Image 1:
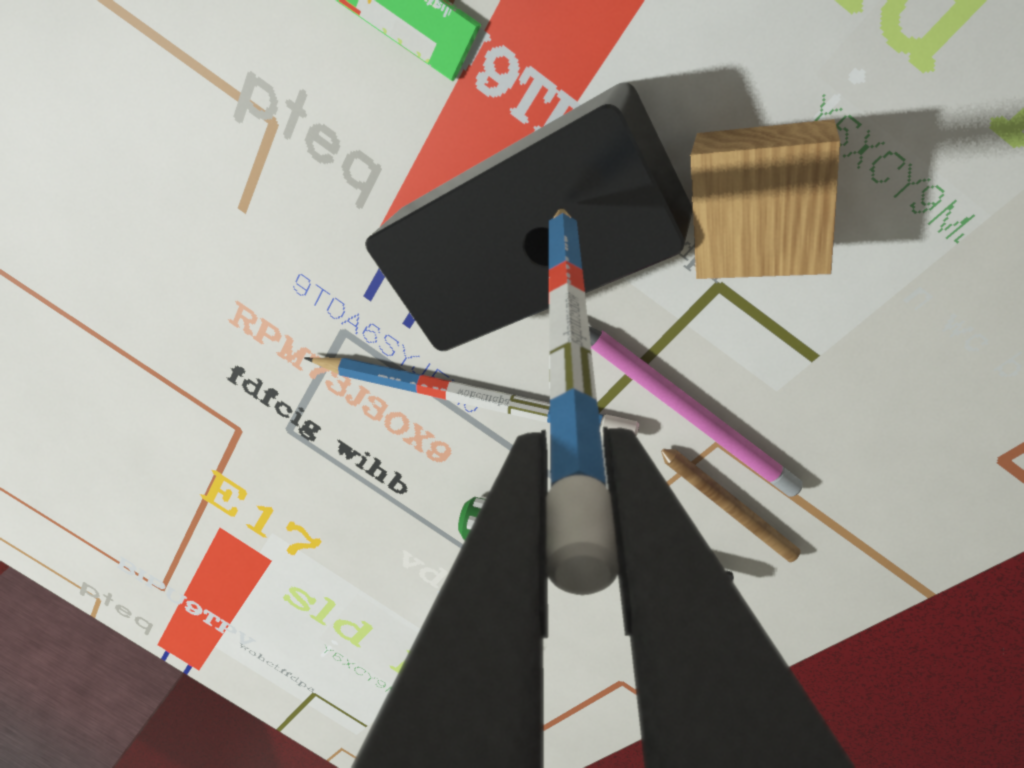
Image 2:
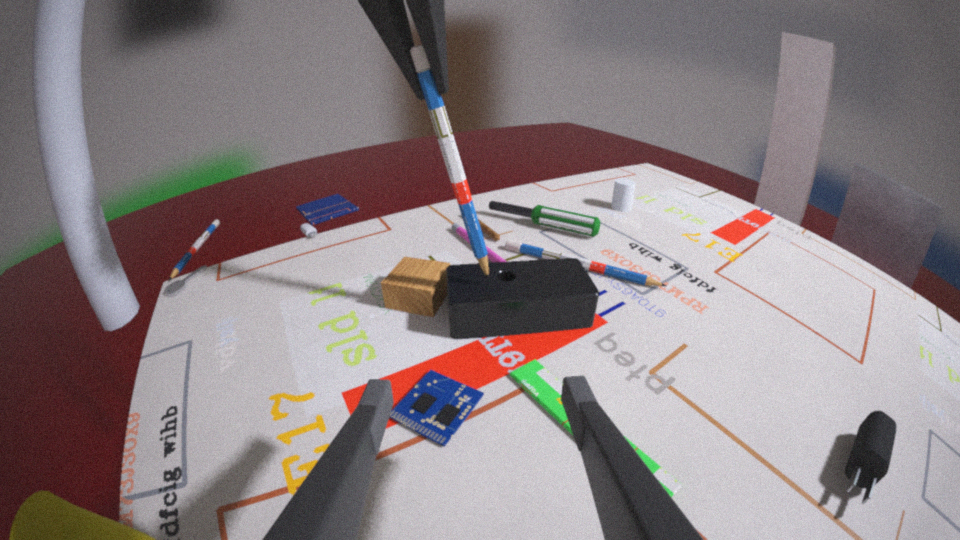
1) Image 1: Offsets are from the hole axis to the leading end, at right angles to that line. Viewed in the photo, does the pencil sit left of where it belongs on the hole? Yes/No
No

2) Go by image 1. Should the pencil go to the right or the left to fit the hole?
It should go to the left.

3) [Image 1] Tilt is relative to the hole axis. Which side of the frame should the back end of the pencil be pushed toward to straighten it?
Left

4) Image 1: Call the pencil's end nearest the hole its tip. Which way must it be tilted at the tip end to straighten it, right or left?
right

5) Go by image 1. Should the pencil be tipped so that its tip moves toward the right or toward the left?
Its tip should move toward the right.

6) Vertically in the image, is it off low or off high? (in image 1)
High

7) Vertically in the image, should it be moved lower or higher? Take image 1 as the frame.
Lower

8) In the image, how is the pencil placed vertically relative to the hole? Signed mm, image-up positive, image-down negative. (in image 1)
+13.8 mm

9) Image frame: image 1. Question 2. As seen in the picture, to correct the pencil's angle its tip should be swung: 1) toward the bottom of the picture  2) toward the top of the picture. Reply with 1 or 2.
2

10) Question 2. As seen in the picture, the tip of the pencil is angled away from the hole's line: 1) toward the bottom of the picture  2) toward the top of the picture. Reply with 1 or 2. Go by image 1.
1
